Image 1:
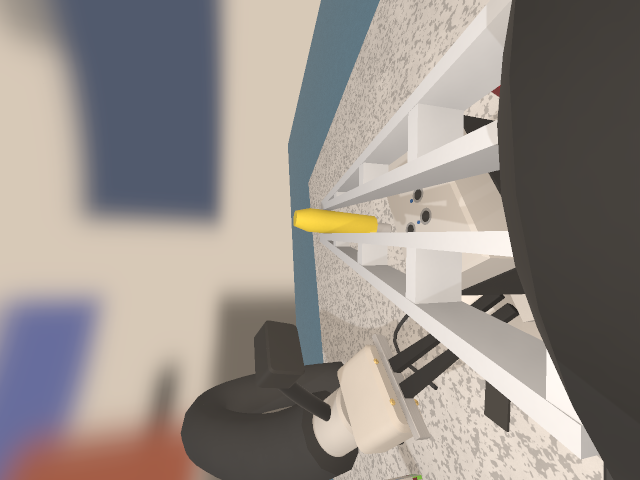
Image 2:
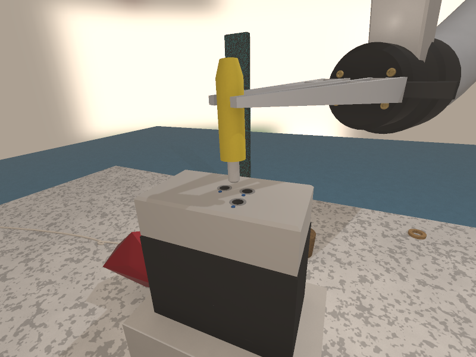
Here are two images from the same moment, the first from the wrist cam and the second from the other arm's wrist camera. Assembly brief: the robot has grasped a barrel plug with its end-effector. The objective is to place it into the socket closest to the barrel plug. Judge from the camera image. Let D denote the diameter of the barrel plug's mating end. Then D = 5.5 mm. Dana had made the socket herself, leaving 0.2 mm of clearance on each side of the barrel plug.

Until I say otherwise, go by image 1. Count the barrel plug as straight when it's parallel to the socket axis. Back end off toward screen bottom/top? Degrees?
Toward screen top, 3°
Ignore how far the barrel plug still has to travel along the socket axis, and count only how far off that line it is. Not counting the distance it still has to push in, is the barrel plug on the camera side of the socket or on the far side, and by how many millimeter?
On the far side, 1.9 mm.
